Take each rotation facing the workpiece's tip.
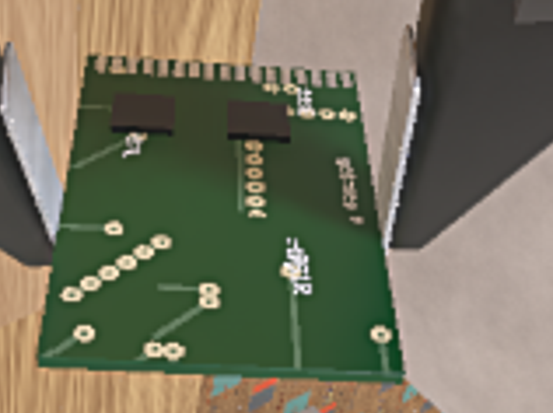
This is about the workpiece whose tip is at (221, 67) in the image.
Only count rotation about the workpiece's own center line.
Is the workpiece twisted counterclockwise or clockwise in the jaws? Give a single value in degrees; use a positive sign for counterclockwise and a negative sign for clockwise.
7
